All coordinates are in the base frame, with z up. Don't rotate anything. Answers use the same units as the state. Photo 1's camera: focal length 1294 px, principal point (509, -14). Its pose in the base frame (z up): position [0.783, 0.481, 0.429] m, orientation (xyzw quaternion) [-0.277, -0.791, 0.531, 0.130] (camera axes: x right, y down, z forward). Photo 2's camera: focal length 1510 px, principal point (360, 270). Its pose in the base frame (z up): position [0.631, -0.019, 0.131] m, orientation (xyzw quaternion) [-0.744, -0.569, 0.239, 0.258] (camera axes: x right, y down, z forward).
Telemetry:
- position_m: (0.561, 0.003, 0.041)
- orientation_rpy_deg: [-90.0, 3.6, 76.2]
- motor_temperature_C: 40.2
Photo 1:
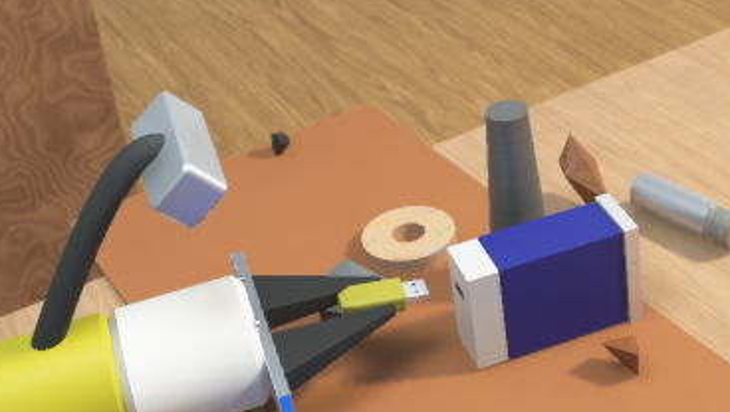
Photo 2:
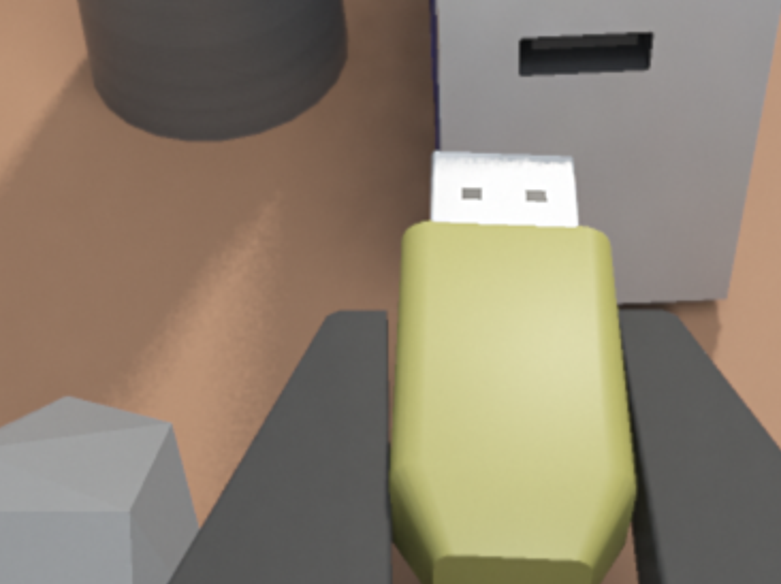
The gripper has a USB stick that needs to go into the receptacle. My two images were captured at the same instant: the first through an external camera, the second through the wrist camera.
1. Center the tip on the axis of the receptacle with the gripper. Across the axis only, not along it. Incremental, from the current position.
(0.002, 0.008, 0.000)

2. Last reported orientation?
[-90.0, 3.6, 76.2]

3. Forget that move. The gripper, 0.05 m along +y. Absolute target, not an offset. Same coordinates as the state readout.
(0.561, 0.053, 0.041)
